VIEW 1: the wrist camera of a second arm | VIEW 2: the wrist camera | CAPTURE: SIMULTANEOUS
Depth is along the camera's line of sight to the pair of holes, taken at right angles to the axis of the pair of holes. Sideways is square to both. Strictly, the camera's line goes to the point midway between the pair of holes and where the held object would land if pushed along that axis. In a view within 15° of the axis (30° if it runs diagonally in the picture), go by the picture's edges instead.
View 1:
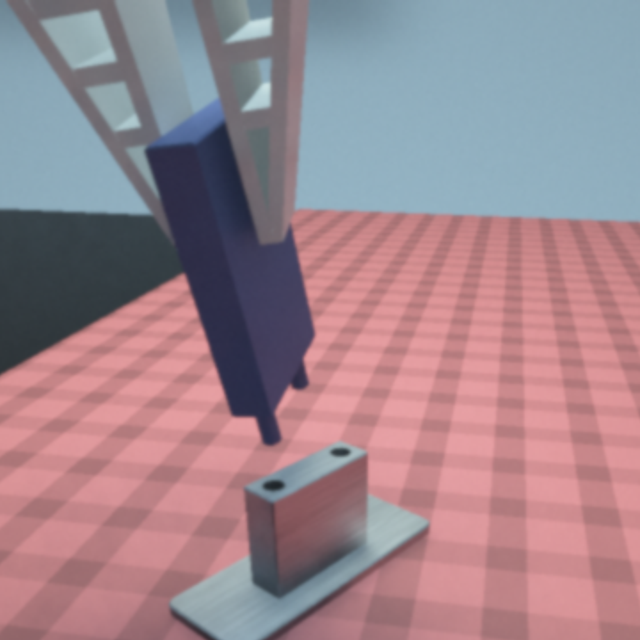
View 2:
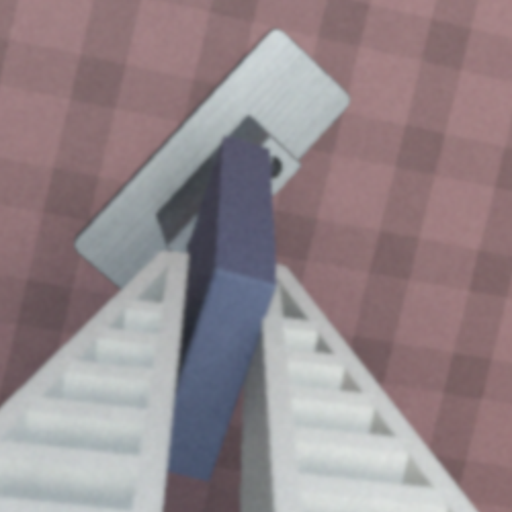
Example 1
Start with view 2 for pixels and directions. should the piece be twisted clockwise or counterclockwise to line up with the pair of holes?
clockwise
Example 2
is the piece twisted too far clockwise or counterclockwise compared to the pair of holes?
counterclockwise
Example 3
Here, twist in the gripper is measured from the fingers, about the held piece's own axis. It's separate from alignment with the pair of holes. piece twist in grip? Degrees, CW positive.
+9°
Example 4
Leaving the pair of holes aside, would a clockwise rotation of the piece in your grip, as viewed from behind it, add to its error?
Yes
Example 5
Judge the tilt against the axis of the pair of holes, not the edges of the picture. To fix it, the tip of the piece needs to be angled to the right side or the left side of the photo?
It needs to be angled to the left side.
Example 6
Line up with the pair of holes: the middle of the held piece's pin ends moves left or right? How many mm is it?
1.4 mm right
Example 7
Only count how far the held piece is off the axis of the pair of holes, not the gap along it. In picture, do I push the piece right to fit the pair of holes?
Yes
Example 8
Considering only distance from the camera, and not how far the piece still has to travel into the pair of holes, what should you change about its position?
Move it farther from the camera
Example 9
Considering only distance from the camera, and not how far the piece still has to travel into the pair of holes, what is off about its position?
It is too close to the camera
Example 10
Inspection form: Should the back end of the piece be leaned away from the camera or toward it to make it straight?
The back end should be leaned 4° toward the camera.
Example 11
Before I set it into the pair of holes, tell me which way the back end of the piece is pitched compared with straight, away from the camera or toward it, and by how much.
Away from the camera by 4°
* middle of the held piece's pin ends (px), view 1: (287, 412)
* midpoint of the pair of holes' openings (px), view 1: (308, 468)
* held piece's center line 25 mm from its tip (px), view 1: (261, 317)
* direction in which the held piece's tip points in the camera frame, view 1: [0.15, 0.76, 0.63]
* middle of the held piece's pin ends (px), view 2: (222, 197)
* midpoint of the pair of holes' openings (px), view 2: (235, 206)
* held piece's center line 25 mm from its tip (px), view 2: (218, 254)
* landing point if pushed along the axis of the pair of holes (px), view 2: (213, 183)
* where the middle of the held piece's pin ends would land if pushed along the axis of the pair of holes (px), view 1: (289, 458)
